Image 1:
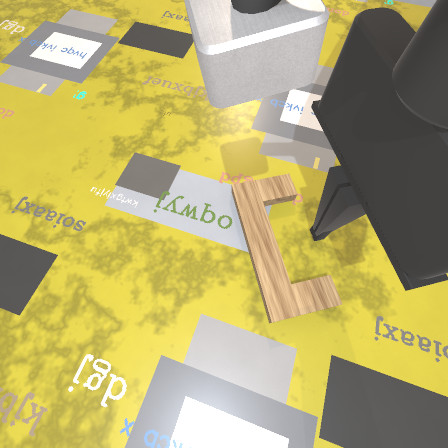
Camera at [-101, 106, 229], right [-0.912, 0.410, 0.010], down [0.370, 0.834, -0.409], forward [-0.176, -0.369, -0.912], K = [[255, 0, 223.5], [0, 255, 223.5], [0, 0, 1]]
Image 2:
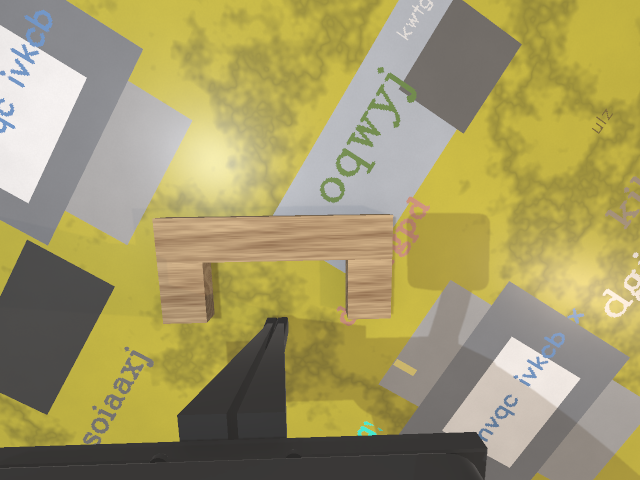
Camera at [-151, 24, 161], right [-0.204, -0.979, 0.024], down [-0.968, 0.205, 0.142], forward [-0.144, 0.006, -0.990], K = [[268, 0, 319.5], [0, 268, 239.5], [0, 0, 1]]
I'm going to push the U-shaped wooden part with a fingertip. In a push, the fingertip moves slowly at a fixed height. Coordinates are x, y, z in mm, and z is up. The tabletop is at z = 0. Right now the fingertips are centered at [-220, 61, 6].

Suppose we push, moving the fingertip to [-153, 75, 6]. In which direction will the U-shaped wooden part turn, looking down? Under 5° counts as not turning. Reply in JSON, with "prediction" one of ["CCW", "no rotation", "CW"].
{"prediction": "CW"}

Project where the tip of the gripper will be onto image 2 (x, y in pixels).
[228, 222]
